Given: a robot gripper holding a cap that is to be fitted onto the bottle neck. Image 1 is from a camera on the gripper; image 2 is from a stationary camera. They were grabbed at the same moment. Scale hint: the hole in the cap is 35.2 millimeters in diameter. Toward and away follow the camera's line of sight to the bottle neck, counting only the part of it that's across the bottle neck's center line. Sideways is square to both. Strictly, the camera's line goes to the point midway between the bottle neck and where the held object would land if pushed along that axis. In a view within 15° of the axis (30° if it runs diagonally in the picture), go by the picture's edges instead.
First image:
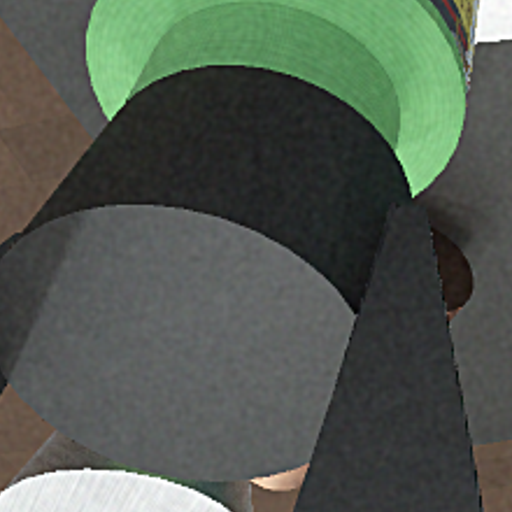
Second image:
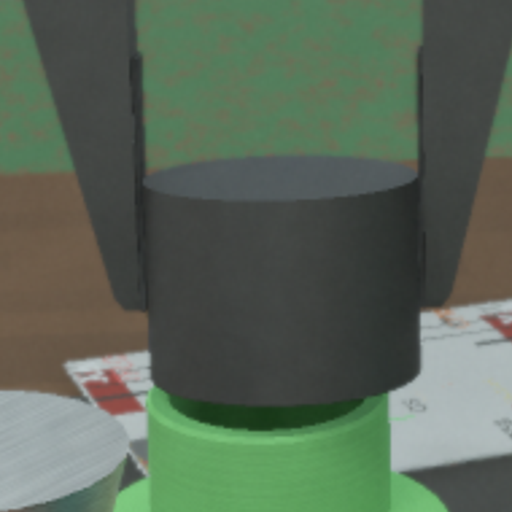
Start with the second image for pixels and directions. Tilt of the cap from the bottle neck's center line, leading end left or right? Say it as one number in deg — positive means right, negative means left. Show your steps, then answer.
Leading end at (285, 373)
20 mm back along its center line: (281, 232)
If it were straight, that would be at (282, 237)
The difference has a component of 0.7 px left
At about 7.27 px/mm, that's 0.7 / 7.27 = 0.1 mm
Its rear end leans asin(0.1 / 20) = 0° that way
Answer: 0
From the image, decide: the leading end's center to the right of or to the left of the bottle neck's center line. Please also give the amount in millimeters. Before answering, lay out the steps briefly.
Leading end at (285, 373), bottle neck at (267, 392)
Gap along the axis ≈ 2.6 mm
Pushed straight on, it lands at (286, 390)
Its miss has a component of 18.4 px right
Scale that way ≈ 7.16 px/mm
Offset = 18.4 / 7.16 = 2.6 mm
Answer: Right, 2.6 mm
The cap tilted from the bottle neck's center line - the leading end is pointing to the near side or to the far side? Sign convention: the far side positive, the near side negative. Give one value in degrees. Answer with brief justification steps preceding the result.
If it were straight, the cap would be seen about 69° from end-on
It's seen about 76° from end-on
Its rear end leans 76 - 69 = 7° to the far side, so its leading end points to the near side
Answer: -7
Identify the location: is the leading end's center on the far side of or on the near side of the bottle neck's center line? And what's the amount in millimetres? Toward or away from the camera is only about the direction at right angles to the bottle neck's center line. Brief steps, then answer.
The second image: leading end at (285, 373), bottle neck at (267, 392)
The first image: leading end at (260, 200), bottle neck at (246, 190)
Let g be the gap along the axis, d the offset away from the second image's camera, and s the offset to the right in the second image
s ≈ 2.6 mm
In the second image it looks 2.5 mm out along the axis: 0.93 g + 0.37 d = 2.5
In the first image it looks 0.6 mm out along the axis: 0.7 g - 0.59 d - 0.4 s = 0.6
Solving: g = 2.6 mm, d = 0.3 mm
Answer: Far side, 0.3 mm
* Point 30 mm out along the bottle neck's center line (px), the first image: (176, 383)
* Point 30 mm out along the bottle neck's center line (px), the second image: (262, 187)
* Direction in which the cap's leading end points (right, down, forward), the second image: [0.02, 0.98, 0.20]
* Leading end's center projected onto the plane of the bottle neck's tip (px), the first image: (264, 186)
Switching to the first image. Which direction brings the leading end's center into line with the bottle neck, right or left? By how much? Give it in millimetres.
Left, 1.9 mm
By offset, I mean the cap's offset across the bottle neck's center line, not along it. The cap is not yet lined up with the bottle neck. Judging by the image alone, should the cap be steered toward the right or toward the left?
Toward the left
